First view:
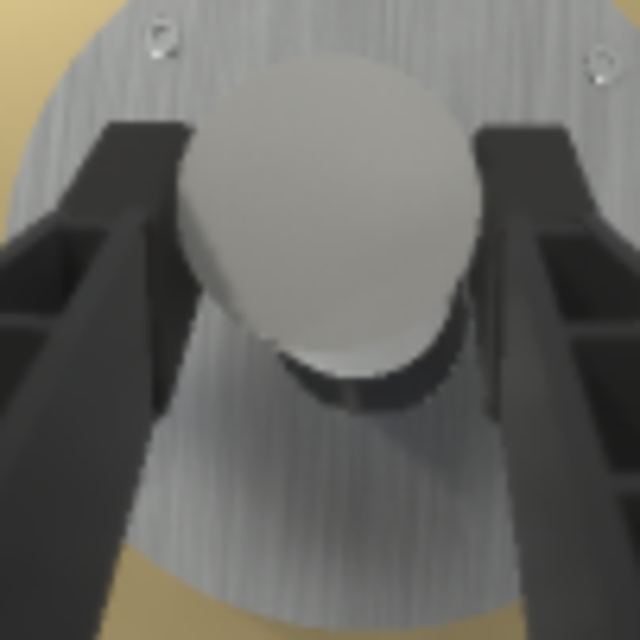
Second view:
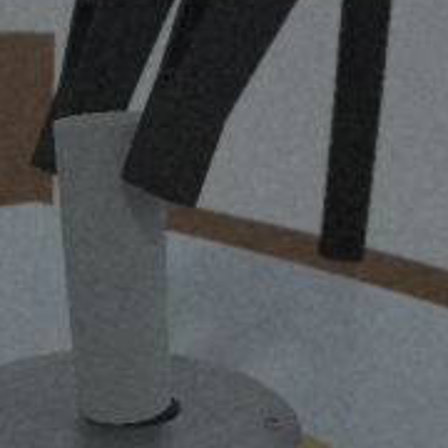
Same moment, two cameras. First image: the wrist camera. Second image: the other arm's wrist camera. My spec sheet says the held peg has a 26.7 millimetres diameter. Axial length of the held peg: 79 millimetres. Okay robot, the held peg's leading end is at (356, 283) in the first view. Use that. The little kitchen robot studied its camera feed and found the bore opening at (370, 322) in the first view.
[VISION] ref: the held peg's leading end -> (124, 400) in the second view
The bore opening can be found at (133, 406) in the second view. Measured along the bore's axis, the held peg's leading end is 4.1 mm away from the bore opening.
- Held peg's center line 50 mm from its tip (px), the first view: (341, 240)
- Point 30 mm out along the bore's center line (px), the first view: (366, 333)
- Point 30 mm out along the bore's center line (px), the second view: (137, 307)
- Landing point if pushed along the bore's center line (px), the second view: (123, 413)
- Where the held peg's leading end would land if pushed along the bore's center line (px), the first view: (356, 283)

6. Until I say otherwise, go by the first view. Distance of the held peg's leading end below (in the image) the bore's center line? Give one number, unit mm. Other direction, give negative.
-6

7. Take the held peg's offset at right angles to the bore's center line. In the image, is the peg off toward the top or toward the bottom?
Top

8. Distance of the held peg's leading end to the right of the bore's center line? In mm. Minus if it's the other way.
-2

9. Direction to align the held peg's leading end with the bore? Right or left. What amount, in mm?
Right, 2 mm

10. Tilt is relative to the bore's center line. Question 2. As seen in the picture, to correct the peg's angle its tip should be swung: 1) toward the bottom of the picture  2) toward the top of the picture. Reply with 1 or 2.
2

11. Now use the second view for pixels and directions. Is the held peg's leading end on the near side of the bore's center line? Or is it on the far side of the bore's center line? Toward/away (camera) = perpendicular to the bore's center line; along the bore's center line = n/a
Near side

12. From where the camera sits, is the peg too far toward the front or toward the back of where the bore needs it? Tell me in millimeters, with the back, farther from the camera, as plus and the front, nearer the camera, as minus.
-5 mm
